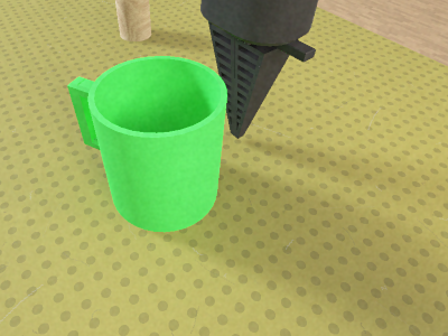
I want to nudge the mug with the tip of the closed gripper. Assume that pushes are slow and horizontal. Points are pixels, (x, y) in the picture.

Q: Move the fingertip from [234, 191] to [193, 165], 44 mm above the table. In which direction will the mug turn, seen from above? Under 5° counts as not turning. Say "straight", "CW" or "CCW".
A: straight
